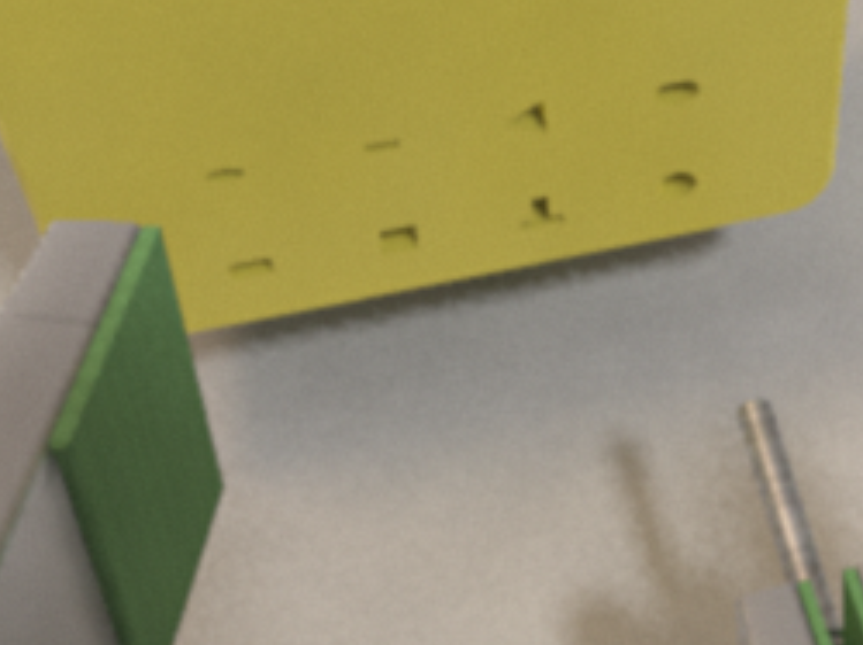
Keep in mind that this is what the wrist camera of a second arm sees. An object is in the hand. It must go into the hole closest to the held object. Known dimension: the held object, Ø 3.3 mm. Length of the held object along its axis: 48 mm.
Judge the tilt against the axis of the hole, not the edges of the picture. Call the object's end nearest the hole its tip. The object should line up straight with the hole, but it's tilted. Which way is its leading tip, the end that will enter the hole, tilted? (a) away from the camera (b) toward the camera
b
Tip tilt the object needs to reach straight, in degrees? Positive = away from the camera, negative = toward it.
+7°
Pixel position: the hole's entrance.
x=677, y=185
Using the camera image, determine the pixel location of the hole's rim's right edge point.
x=696, y=179
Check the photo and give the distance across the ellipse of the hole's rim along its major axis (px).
39 px
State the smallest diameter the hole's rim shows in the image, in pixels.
25 px
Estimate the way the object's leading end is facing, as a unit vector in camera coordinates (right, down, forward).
[-0.27, -0.75, 0.60]
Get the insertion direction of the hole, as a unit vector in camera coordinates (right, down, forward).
[-0.27, -0.67, 0.69]
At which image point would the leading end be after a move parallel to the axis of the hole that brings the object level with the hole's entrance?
x=678, y=185
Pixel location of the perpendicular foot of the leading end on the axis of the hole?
x=752, y=406
